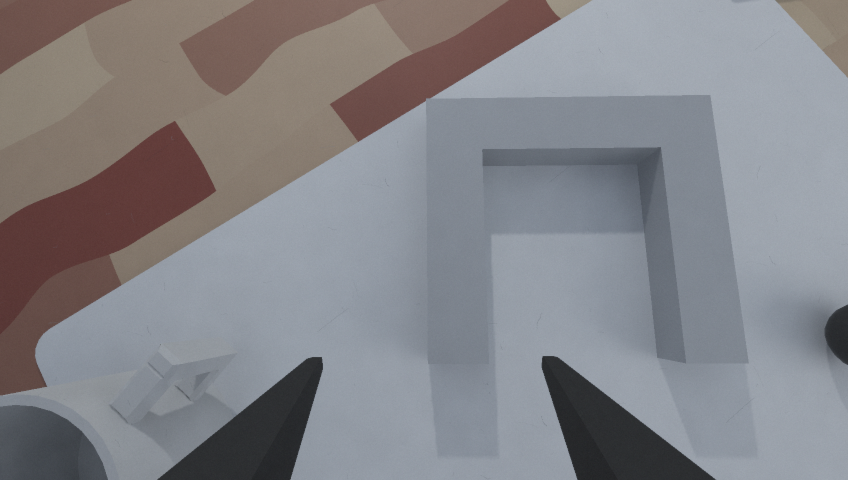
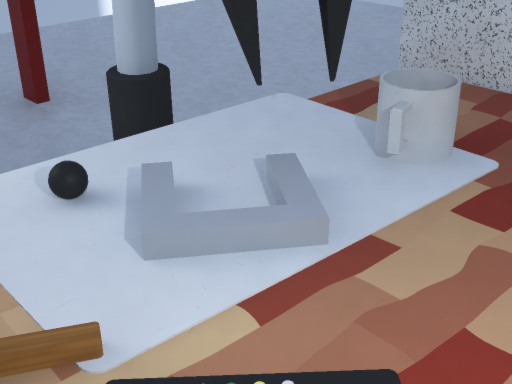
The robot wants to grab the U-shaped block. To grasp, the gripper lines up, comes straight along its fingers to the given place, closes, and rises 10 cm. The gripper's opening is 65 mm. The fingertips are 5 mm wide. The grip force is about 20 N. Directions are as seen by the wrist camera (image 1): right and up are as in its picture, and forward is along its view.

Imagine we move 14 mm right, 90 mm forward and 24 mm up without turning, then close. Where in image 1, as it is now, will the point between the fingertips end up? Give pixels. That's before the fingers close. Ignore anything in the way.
(454, 263)

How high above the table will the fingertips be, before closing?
14 mm

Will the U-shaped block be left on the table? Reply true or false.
false

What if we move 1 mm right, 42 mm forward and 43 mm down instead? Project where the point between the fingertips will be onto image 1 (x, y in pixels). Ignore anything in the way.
(431, 438)

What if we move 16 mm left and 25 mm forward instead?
(385, 340)

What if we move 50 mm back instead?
(437, 449)

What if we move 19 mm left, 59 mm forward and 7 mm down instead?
(386, 336)
